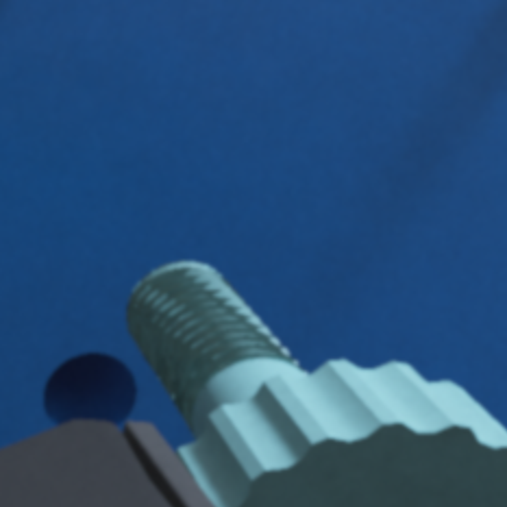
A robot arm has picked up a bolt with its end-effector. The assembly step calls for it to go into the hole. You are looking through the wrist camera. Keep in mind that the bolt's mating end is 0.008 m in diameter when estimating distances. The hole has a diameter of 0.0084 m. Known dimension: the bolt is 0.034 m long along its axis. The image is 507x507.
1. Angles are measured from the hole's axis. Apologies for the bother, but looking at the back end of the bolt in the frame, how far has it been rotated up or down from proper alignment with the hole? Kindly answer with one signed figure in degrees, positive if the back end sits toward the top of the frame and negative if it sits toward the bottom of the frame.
-6°
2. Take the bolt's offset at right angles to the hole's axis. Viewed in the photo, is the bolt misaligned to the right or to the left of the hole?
Right
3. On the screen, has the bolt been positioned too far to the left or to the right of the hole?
It has been positioned too far to the right.
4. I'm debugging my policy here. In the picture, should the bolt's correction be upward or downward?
Downward
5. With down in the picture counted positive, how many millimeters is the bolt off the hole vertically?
-14 mm
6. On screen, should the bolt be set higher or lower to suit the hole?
lower
